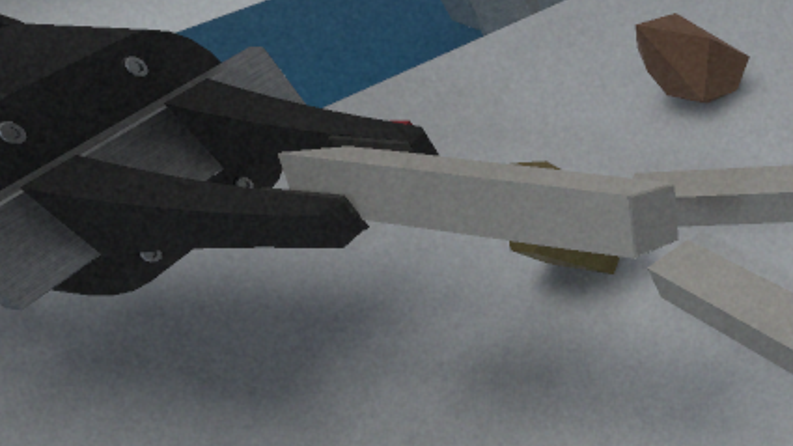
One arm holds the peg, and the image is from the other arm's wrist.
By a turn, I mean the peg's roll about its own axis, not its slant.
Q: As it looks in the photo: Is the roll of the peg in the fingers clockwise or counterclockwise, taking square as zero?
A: clockwise
